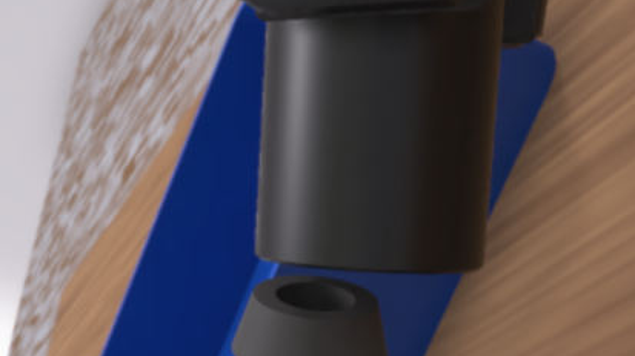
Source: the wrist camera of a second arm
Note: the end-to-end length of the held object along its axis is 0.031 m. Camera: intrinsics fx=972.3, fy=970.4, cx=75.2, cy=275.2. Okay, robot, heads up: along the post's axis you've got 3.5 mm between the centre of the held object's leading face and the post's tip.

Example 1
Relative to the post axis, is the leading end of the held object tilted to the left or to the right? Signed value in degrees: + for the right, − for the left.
+2.7
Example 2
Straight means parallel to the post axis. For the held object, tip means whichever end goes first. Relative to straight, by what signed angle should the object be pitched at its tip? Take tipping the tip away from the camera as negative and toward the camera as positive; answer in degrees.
-13.6°
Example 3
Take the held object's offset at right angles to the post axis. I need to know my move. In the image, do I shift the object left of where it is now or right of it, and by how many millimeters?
Left of it, 3.7 mm
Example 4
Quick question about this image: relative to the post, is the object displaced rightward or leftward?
It's displaced rightward.
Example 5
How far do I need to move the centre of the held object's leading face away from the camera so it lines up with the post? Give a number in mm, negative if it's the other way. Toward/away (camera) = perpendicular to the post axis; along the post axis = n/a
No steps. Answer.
0.0
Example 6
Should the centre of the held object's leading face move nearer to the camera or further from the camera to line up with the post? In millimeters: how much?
0.0 mm
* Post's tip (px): [314, 296]
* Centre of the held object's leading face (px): [365, 261]
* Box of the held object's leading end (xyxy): [255, 251, 483, 274]
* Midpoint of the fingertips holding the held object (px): [402, 31]
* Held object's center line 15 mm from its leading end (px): [377, 74]
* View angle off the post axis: 69.1 degrees
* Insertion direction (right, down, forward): [-0.01, 0.94, 0.35]
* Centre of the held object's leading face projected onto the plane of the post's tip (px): [361, 301]
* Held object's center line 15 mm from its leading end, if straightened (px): [388, 76]
